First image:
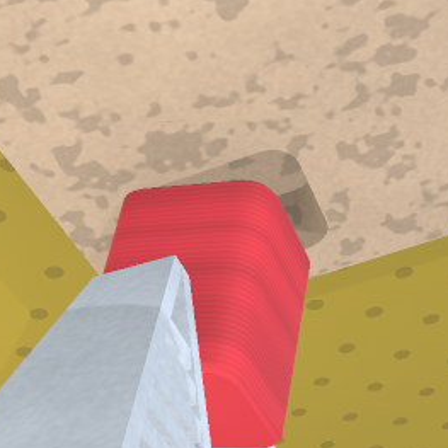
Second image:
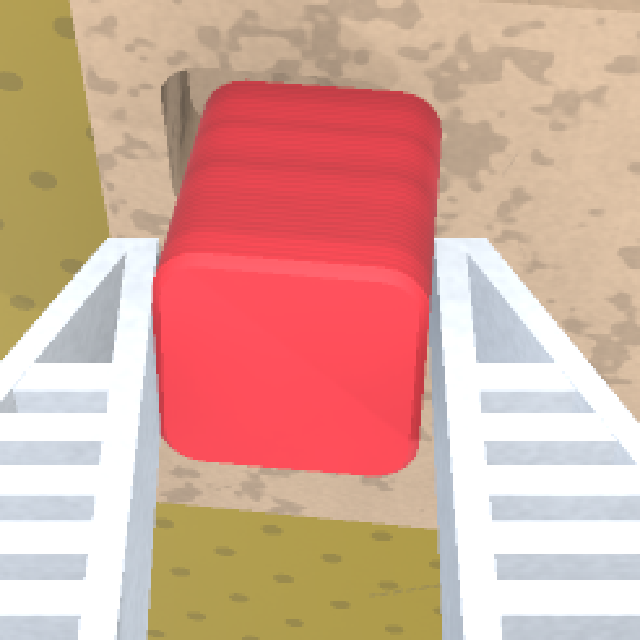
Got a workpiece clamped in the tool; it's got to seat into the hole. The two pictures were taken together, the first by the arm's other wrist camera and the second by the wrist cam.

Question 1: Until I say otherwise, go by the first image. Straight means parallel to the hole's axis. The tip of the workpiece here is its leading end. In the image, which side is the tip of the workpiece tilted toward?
Right
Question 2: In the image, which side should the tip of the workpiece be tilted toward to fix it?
Left
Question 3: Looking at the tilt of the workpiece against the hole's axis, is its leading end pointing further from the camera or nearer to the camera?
nearer
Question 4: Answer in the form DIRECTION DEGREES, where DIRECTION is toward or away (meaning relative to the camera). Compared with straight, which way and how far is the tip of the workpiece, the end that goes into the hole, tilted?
toward 4.0
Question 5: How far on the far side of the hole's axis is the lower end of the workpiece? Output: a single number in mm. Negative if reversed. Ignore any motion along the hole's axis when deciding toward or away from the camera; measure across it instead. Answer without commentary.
-2.8
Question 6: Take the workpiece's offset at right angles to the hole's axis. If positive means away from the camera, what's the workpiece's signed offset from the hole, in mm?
-2.8 mm
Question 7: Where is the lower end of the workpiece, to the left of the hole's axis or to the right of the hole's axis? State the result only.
left
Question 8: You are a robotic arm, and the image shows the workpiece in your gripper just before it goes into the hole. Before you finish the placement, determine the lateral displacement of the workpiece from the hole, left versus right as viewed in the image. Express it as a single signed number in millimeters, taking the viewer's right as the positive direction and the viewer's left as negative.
-2.1 mm
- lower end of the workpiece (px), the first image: (219, 229)
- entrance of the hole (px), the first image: (236, 218)
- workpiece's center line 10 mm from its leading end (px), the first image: (201, 309)
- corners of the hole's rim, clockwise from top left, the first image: (130, 196), (289, 141), (335, 239), (191, 285)
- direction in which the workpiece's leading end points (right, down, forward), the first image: [0.19, -0.83, 0.52]
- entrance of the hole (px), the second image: (283, 152)
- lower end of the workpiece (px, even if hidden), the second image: (320, 181)
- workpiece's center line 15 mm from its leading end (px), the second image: (298, 309)
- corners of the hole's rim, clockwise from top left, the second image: (157, 63), (404, 83), (397, 232), (175, 213)
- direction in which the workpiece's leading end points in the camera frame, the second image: [0.10, -0.55, 0.83]
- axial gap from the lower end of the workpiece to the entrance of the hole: 3.5 mm
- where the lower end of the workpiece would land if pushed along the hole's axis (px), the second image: (326, 144)
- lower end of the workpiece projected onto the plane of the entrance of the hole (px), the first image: (215, 205)
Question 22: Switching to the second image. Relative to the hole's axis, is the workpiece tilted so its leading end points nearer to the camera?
no
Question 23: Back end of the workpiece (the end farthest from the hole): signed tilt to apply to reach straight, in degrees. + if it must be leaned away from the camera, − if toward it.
17.7°
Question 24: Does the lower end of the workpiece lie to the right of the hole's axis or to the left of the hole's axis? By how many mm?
3.1 mm right
